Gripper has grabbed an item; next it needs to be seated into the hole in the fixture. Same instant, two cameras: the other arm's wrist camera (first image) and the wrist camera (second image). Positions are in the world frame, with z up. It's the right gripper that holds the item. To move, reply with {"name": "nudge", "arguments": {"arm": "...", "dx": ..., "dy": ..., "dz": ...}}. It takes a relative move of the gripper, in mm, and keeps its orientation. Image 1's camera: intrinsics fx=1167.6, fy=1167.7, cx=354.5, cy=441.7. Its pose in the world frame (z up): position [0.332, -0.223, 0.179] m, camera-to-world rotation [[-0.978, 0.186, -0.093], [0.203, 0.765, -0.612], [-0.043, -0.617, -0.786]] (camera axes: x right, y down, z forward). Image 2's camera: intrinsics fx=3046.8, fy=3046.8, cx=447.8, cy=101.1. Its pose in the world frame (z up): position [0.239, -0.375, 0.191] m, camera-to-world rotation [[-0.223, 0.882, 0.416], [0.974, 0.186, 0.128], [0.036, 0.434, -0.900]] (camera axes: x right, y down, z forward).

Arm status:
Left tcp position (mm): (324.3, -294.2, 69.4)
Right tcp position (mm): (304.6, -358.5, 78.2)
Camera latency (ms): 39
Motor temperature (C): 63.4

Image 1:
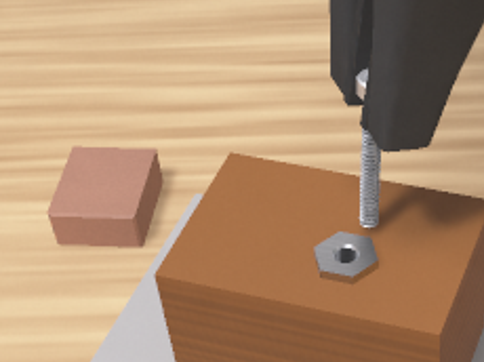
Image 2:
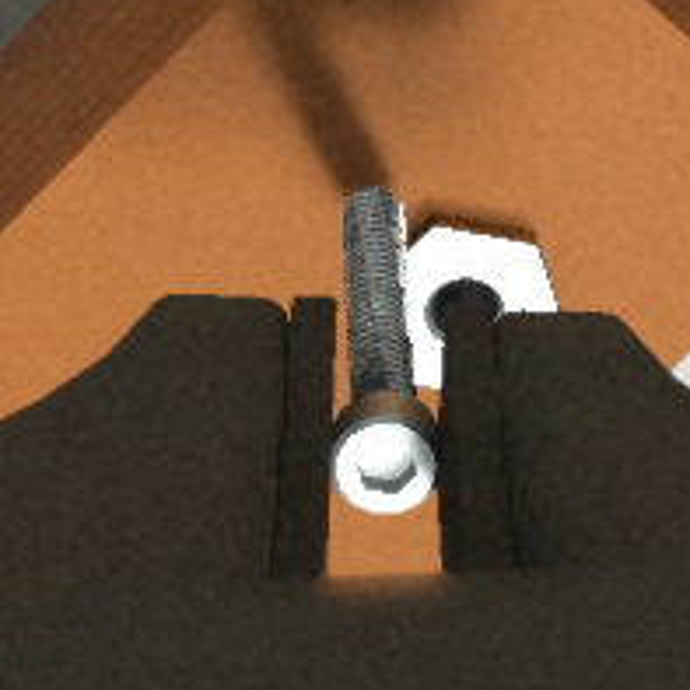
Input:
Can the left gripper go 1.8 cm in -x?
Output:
{"name": "nudge", "arguments": {"arm": "left", "dx": -18.0, "dy": 0.0, "dz": 0.0}}
